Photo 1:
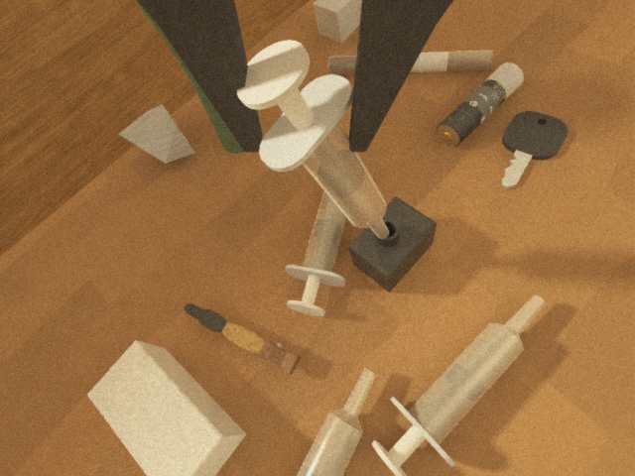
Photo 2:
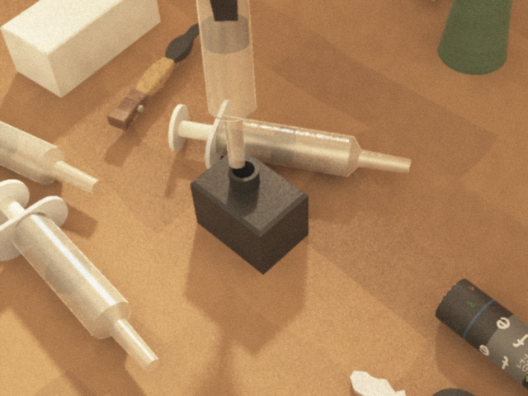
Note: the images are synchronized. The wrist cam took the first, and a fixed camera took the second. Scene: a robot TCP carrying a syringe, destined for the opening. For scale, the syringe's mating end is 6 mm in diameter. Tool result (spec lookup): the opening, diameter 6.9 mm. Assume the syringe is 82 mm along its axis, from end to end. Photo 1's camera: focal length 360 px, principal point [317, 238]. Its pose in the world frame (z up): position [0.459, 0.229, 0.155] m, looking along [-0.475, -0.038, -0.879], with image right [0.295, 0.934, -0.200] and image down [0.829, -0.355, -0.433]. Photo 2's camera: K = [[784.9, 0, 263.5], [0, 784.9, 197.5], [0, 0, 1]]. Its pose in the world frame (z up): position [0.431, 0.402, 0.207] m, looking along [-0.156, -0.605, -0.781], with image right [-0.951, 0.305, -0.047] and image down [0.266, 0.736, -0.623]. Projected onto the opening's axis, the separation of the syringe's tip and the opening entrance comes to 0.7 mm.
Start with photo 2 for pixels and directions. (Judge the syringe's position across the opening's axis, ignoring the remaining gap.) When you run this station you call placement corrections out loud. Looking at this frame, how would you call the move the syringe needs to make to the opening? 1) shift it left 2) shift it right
2
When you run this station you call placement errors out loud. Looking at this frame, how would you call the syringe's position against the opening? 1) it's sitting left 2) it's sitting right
1
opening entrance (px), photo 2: [243, 169]
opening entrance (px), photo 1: [386, 229]
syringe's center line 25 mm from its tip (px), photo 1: [361, 202]
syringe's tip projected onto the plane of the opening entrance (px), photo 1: [382, 234]
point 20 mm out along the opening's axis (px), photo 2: [238, 123]
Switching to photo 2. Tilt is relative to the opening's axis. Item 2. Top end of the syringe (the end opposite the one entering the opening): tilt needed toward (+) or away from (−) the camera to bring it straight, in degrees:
13.9°
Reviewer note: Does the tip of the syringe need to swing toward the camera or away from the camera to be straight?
The tip needs to swing 13.9° away from the camera.
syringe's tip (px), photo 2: [237, 163]
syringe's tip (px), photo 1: [382, 233]
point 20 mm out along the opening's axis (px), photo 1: [384, 203]
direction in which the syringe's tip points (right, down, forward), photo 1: [0.43, 0.39, 0.81]
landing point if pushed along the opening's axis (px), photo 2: [237, 165]
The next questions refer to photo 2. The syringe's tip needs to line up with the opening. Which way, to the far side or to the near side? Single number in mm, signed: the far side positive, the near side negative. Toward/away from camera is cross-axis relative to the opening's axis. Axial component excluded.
-1.8
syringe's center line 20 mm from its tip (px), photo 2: [232, 106]
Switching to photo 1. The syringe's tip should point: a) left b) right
a
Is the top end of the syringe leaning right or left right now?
Left
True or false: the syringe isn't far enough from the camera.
True
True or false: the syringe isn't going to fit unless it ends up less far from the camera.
False
